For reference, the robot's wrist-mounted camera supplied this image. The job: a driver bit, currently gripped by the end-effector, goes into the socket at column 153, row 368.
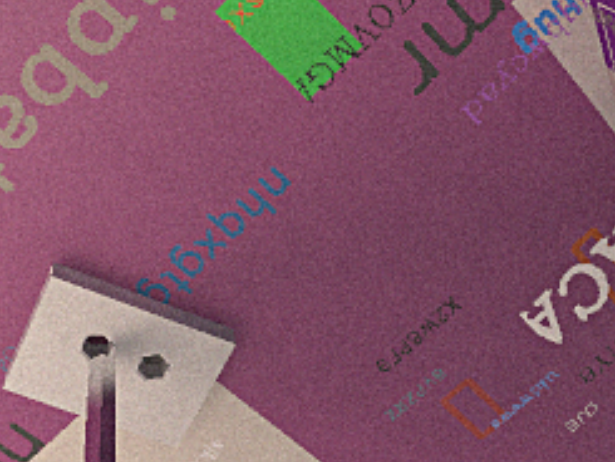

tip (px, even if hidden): [102, 365]
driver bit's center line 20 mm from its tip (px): [100, 415]
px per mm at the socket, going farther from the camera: 3.4
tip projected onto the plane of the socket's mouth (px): [103, 347]

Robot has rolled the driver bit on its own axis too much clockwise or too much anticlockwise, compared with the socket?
anticlockwise

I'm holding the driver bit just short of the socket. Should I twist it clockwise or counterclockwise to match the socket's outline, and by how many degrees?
Clockwise, 22 degrees.

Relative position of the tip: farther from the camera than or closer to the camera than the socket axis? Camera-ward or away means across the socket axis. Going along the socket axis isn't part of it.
closer

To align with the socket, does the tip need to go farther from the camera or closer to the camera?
farther

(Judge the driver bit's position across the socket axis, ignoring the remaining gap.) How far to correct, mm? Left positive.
-12 mm

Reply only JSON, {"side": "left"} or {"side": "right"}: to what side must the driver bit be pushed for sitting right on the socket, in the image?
{"side": "right"}
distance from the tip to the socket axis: 0.014 m
